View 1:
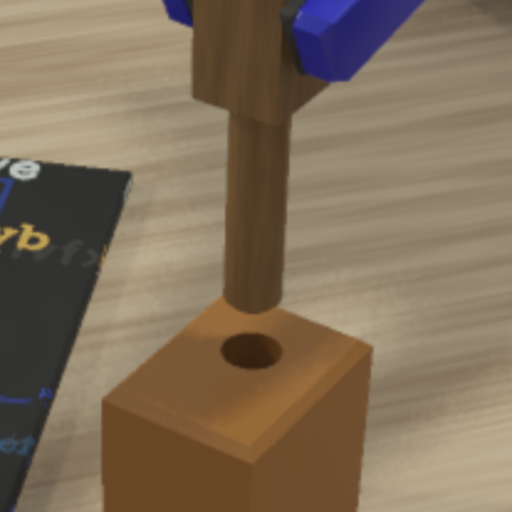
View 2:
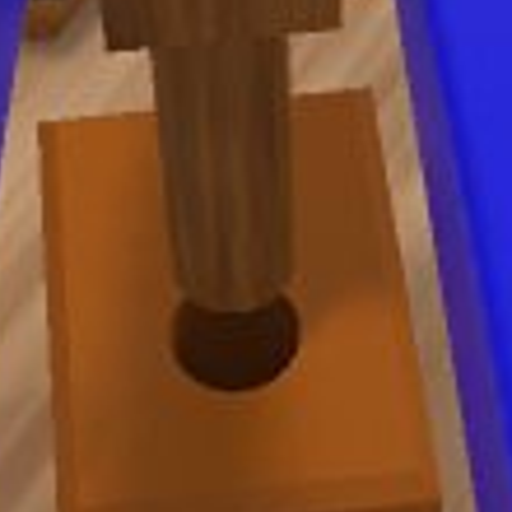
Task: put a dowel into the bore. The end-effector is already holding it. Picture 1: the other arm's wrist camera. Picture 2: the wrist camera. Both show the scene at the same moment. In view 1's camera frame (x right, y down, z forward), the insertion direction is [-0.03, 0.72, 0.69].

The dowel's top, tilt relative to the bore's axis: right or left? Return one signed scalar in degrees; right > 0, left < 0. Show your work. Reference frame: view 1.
Tip at (252, 300)
30 mm back along its center line: (260, 113)
If it were straight, that would be at (261, 113)
The difference has a component of 1.2 px left
At about 7.49 px/mm, that's 1.2 / 7.49 = 0.2 mm
Its top leans asin(0.2 / 30) = 0° that way
So: 0
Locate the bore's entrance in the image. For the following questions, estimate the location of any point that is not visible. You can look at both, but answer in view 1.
(251, 350)
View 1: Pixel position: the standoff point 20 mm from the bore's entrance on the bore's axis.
(257, 234)
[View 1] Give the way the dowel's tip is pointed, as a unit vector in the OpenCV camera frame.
[-0.02, 0.73, 0.69]
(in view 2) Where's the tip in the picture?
(233, 264)
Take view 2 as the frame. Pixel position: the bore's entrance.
(235, 332)
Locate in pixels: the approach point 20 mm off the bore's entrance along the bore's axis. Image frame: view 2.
(222, 167)
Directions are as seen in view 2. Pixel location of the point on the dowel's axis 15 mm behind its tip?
(225, 133)
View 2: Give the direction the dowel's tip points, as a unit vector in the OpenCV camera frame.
[0.05, 0.72, 0.69]
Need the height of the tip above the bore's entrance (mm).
8.7
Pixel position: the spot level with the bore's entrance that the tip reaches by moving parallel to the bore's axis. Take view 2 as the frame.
(239, 332)
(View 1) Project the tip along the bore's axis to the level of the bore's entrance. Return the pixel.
(250, 350)
